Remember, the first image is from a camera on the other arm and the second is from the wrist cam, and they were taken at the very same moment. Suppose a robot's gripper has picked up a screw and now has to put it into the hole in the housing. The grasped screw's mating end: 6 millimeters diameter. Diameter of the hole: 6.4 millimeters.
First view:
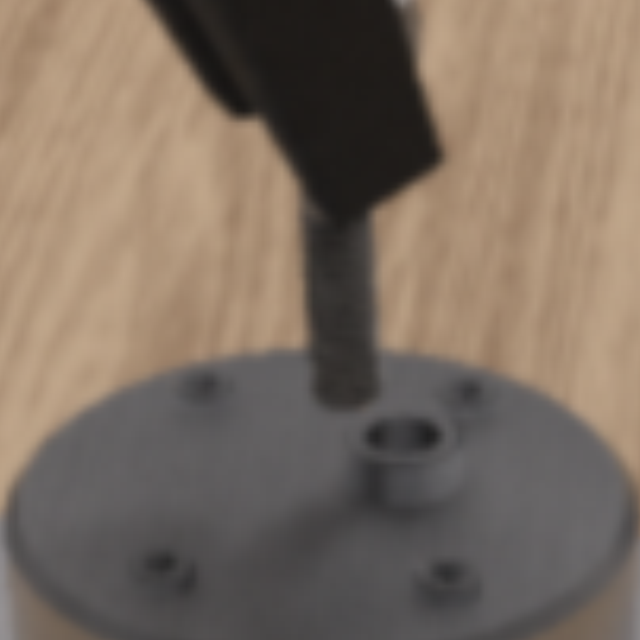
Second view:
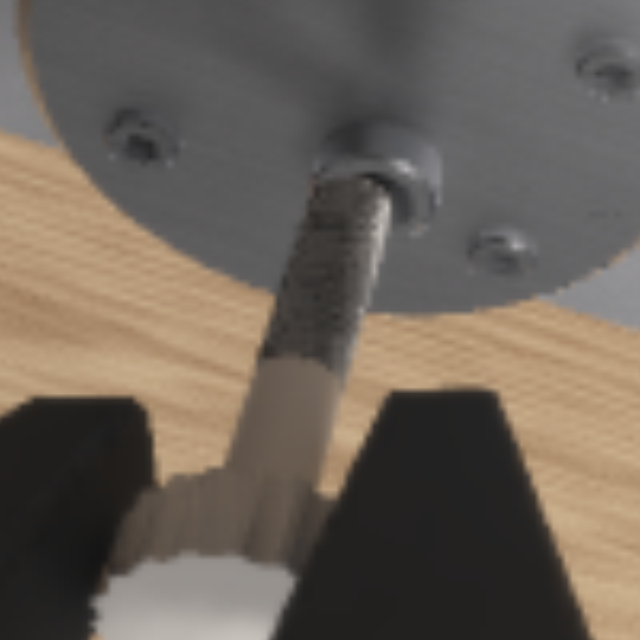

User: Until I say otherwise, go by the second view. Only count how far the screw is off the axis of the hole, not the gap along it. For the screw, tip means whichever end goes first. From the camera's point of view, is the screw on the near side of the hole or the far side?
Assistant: The near side.
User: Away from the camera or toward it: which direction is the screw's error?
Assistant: Toward the camera.
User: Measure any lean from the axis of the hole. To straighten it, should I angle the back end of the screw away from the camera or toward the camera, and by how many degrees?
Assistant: Away from the camera, 2.6 degrees
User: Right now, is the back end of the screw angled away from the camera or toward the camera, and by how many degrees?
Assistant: Toward the camera, 2.6 degrees
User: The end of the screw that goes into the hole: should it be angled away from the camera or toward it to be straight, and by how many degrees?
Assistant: Toward the camera, 2.6°
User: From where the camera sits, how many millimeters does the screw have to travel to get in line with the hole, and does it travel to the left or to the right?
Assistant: 1.4 mm, to the right
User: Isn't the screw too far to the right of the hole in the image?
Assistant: No
